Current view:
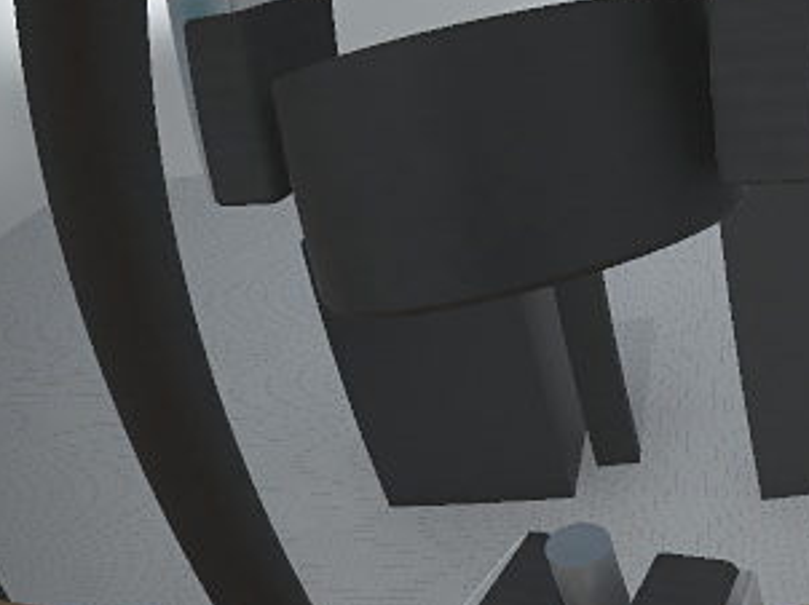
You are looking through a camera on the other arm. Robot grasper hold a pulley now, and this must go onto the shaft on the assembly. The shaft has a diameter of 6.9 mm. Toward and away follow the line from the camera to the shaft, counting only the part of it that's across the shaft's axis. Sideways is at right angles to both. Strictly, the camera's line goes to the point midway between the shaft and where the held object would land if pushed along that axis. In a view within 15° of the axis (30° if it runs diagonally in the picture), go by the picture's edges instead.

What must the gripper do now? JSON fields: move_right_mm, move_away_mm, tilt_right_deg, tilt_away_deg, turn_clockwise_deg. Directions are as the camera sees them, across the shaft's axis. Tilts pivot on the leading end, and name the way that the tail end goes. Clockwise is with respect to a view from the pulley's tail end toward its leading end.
{"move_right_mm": -3.4, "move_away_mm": -17.5, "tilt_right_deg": 4, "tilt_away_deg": -11, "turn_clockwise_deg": 0}

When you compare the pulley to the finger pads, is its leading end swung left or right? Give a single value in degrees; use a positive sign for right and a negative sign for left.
8.0
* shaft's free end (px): (577, 544)
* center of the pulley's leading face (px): (534, 243)
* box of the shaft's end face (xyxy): [545, 522, 610, 567]
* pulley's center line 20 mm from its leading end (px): (493, 50)
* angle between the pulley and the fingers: 11.9°
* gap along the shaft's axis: 24.7 mm
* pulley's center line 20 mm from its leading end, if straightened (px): (506, 49)
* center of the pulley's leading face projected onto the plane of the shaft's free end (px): (579, 444)
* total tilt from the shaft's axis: 11.9°
